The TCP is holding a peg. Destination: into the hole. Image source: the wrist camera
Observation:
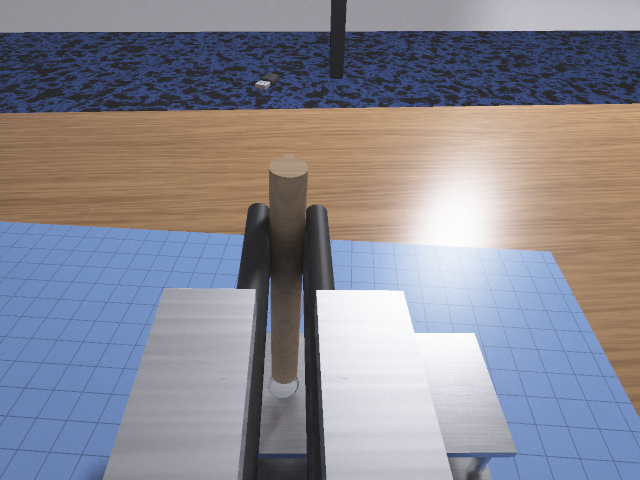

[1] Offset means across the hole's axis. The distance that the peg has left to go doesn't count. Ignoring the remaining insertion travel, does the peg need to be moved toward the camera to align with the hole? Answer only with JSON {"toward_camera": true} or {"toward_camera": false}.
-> {"toward_camera": false}
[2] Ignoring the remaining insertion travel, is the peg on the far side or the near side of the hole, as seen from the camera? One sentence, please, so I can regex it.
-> It is on the near side.
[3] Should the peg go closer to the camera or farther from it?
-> Farther
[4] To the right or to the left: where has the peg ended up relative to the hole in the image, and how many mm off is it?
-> To the right, 0.7 mm
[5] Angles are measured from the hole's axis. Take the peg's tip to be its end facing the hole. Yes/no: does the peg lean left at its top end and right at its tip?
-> no
